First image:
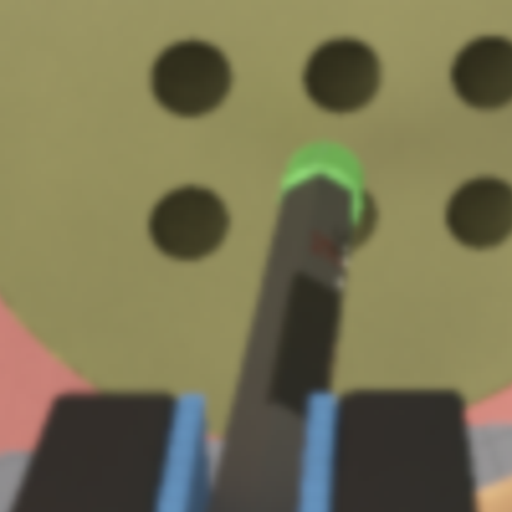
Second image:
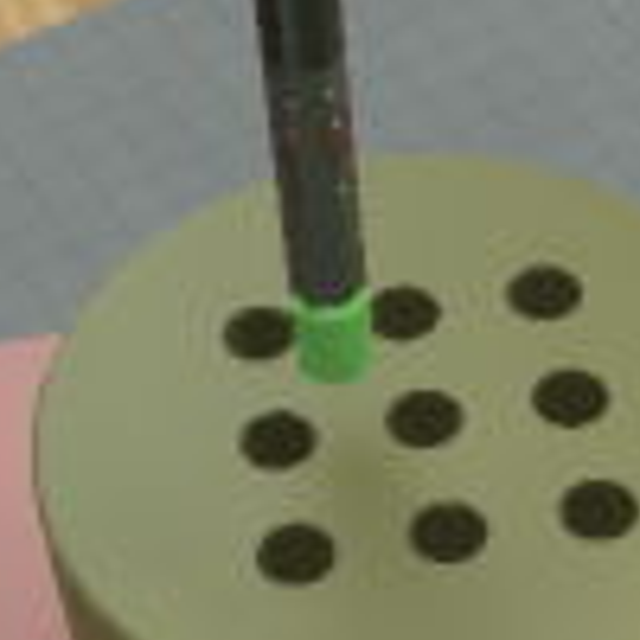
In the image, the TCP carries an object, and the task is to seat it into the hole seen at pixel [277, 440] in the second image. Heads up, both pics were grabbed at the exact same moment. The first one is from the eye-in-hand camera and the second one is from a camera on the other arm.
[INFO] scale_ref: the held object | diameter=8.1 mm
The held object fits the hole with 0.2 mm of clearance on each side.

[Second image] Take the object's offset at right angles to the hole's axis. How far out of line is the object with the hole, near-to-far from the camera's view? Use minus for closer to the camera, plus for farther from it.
+3.0 mm

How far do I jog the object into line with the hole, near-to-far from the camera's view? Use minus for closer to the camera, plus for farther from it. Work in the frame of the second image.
-3.0 mm

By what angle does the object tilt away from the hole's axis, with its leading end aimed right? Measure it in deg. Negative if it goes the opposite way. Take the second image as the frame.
1

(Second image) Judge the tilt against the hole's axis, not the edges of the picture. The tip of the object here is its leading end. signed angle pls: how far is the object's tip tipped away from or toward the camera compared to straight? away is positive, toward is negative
-11°
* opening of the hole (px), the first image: [338, 218]
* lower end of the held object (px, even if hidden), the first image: [324, 175]
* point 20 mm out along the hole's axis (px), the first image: [366, 289]
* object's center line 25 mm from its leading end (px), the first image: [308, 266]
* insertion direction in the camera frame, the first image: [-0.21, -0.19, 0.96]
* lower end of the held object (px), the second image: [337, 368]
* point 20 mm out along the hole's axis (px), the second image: [260, 305]
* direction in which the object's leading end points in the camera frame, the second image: [0.07, 0.67, 0.74]
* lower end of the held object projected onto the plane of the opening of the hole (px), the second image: [341, 413]
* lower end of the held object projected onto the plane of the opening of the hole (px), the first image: [316, 154]
